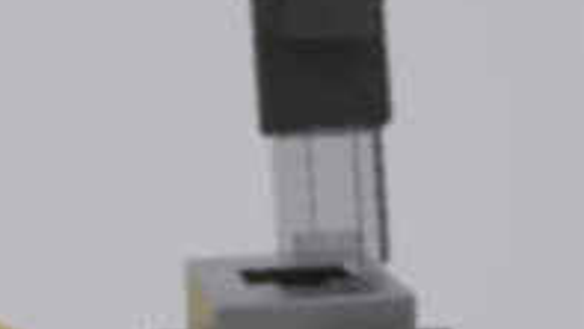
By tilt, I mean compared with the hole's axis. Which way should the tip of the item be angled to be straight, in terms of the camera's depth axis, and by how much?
Away from the camera, 14°
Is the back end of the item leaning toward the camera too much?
No
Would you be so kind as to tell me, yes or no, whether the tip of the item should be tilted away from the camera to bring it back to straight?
Yes
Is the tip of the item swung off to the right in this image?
Yes.
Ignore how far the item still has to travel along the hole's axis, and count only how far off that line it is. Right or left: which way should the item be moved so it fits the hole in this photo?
left
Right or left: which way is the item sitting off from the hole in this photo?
right
